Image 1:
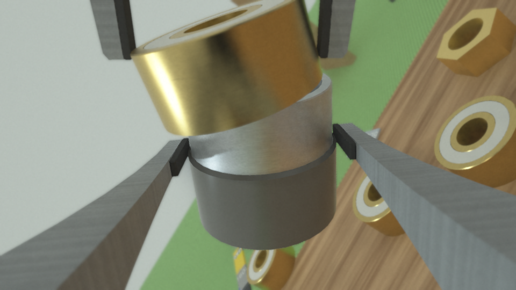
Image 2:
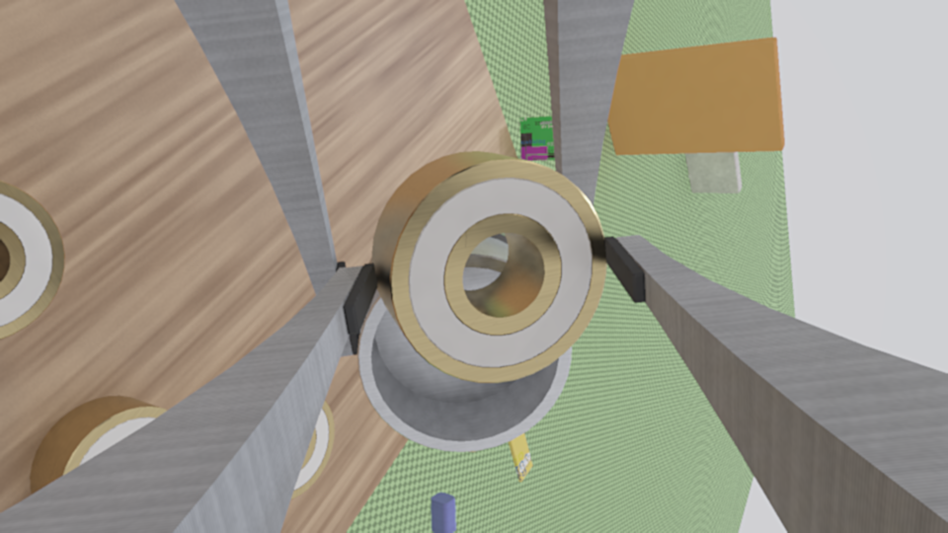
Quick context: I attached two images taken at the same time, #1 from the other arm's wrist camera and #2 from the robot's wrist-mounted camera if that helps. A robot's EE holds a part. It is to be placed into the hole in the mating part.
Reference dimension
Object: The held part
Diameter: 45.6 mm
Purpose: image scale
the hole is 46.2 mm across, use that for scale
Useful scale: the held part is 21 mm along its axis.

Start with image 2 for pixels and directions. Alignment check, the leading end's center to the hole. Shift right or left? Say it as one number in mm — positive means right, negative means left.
-7.7
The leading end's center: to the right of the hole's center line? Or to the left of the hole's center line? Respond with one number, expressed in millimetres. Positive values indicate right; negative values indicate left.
7.7
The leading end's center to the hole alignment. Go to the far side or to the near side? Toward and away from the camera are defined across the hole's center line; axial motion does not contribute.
Far side
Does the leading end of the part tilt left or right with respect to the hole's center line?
Left
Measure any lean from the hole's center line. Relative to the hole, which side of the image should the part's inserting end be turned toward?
Right
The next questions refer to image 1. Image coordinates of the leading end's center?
(241, 95)
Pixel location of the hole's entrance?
(255, 84)
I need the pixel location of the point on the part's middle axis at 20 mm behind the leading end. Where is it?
(216, 23)
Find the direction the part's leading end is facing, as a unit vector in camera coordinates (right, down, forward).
[0.31, 0.86, 0.42]
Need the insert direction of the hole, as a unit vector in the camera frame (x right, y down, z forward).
[0.09, 0.90, 0.43]
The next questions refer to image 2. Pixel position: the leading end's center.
(472, 253)
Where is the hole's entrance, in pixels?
(466, 357)
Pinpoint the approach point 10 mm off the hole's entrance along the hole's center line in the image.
(470, 375)
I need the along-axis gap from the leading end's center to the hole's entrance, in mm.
5.1 mm
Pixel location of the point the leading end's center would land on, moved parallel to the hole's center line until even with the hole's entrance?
(470, 247)
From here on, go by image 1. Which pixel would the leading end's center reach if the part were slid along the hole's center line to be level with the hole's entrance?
(243, 112)
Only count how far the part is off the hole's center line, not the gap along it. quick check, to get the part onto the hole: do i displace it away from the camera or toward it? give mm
away from the camera, 27.5 mm
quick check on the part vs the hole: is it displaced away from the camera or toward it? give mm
toward the camera, 27.5 mm
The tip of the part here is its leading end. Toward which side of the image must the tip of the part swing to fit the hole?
Left
